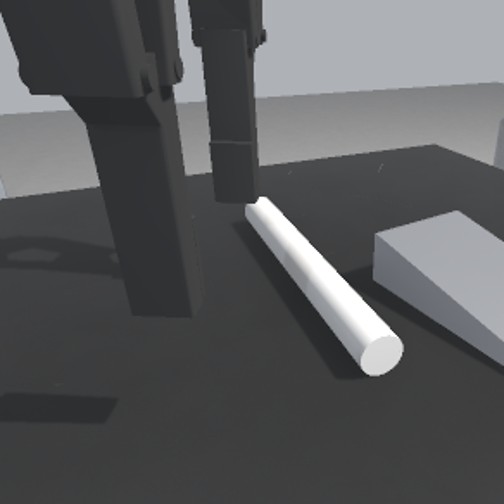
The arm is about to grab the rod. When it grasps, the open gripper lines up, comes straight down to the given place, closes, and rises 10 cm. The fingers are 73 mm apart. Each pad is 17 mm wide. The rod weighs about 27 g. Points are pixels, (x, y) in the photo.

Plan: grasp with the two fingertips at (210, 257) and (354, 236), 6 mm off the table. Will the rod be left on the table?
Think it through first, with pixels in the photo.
Way in: clear.
The fingers overlap it by 10 mm from their tips.
Width at the pads: 16 mm
Once gripped, the pads press on it head-on.
Weight: about 27 g
Center of mass: (305, 264), 26 mm horizontally from the middle of where it's gripped
The pads can hold that.
Answer: No
